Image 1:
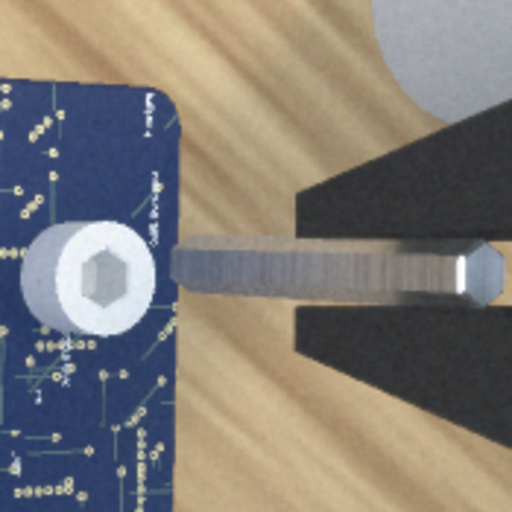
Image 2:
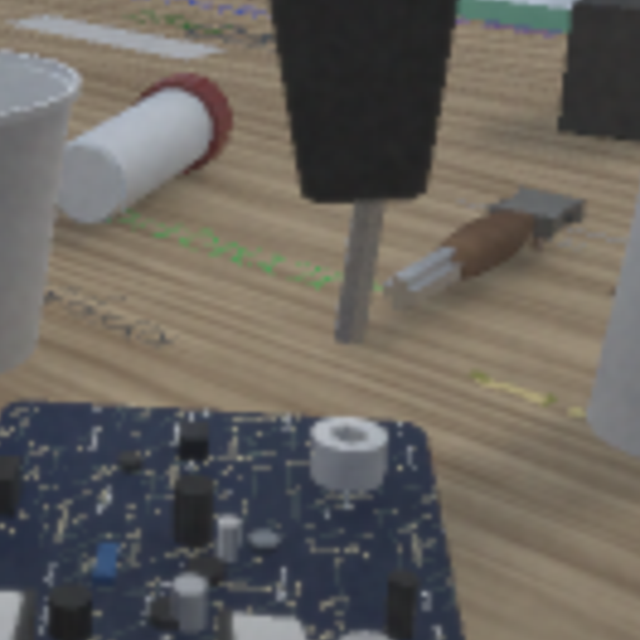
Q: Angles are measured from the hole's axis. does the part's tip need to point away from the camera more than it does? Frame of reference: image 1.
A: yes

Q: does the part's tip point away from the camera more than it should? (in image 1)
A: no

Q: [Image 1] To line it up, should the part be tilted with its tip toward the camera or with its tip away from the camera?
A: Tilt it 4° with its tip away from the camera.

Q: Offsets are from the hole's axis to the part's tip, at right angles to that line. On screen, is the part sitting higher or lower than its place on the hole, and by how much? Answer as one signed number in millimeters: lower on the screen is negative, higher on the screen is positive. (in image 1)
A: +1.7 mm

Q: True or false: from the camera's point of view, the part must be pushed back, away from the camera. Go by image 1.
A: True

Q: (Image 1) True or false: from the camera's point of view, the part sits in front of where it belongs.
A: True

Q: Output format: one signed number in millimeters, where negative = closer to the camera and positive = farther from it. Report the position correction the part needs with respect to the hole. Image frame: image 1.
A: 1.1
